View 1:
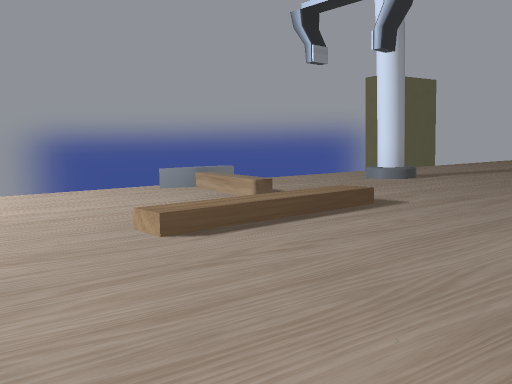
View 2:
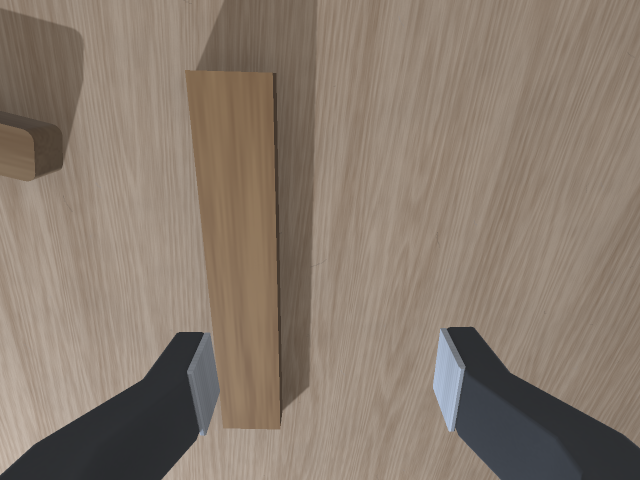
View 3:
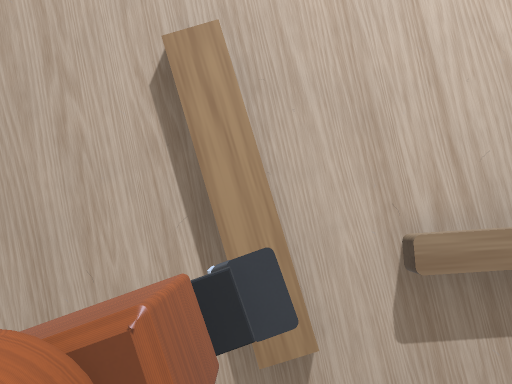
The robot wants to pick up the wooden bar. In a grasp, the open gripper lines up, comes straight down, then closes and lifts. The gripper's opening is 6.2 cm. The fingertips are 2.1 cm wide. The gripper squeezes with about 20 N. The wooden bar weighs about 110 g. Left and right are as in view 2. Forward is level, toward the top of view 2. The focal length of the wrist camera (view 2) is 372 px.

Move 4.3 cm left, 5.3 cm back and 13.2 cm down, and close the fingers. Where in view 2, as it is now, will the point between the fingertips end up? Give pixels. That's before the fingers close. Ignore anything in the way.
(258, 285)

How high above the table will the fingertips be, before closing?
0.8 cm

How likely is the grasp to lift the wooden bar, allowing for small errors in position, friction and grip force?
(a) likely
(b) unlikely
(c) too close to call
c

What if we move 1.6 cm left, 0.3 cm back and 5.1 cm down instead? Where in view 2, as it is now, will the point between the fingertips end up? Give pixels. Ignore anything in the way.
(284, 279)

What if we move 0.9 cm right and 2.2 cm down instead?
(351, 315)
